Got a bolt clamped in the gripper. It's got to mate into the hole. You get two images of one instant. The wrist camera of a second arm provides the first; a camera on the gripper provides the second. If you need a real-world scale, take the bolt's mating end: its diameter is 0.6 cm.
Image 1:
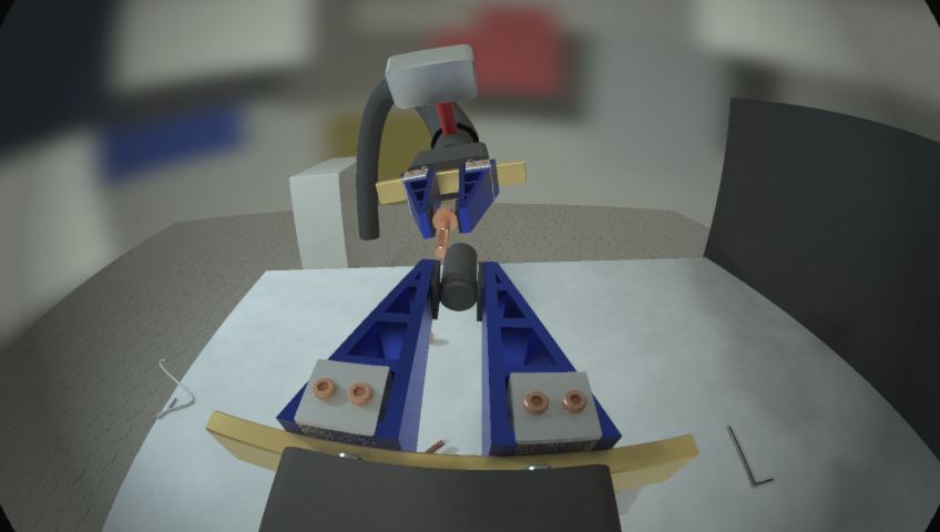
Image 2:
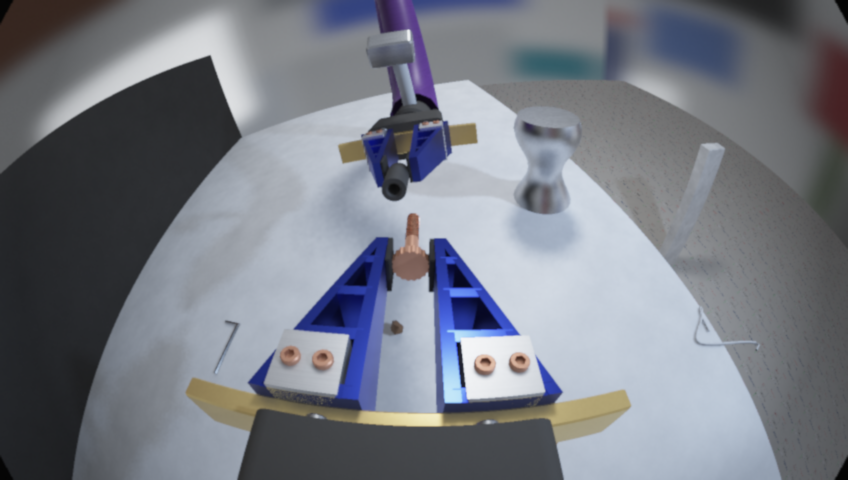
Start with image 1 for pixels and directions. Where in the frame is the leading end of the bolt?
(441, 252)

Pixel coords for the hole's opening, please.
(461, 256)

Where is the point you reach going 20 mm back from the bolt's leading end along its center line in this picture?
(443, 232)

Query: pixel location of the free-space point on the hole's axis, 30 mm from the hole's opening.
(463, 223)

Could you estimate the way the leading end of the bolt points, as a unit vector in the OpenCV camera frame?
[0.01, 0.55, -0.83]

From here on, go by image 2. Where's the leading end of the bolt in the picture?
(413, 217)

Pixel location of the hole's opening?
(393, 190)

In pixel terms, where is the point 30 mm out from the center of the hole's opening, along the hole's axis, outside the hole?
(385, 218)

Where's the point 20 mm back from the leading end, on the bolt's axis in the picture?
(411, 241)

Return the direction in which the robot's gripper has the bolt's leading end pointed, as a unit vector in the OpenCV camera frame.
[0.00, -0.56, 0.83]

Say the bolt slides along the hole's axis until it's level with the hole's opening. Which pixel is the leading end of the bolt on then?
(415, 202)

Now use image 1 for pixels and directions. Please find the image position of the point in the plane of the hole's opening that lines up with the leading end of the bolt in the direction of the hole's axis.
(437, 273)

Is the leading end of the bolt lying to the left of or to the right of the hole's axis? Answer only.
Left

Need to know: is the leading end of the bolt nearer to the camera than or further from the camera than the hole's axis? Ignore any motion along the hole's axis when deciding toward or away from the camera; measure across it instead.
Further

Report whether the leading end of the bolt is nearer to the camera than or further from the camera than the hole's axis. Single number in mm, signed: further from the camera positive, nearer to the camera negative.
+9.8
